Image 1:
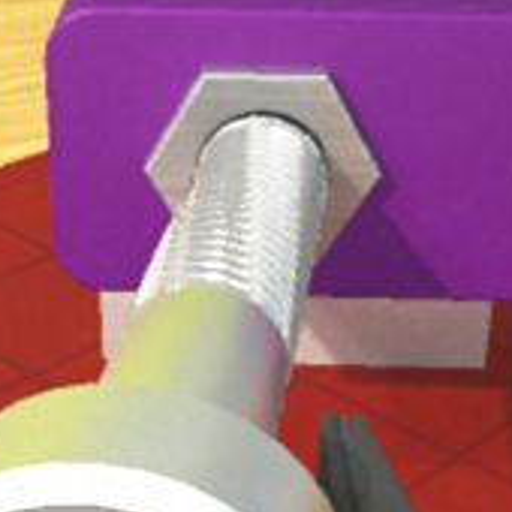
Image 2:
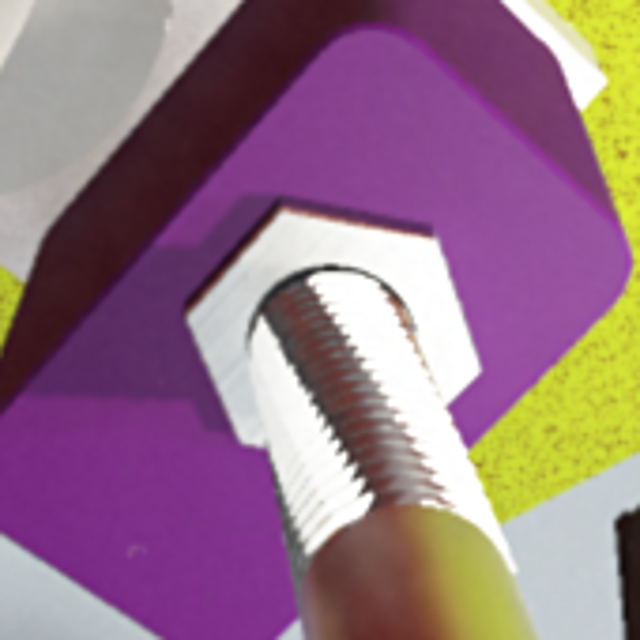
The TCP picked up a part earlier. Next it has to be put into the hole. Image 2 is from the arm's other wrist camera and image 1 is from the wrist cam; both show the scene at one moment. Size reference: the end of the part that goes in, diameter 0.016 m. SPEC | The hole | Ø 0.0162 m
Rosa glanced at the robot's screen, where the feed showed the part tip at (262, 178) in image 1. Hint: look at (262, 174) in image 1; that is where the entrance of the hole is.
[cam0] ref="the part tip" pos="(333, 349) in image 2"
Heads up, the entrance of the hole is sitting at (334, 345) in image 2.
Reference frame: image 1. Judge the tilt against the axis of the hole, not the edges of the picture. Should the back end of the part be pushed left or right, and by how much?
Right, 6°

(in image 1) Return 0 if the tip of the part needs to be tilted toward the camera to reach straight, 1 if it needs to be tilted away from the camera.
0

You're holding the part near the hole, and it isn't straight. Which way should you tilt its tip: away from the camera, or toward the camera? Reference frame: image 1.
toward
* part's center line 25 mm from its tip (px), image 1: (235, 262)
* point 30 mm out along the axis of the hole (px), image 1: (259, 294)
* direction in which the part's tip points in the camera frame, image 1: [0.14, -0.46, 0.88]
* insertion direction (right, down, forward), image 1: [0.04, -0.52, 0.85]
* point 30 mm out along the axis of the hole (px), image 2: (333, 500)
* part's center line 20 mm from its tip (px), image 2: (360, 438)
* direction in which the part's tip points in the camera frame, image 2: [-0.24, -0.50, 0.83]
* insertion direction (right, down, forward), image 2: [-0.12, -0.54, 0.84]
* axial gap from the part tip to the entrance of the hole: 1.0 mm
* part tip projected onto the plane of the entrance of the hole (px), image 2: (333, 344)
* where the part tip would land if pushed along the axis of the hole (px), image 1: (262, 175)

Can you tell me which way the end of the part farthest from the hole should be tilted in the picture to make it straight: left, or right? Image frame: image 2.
Left
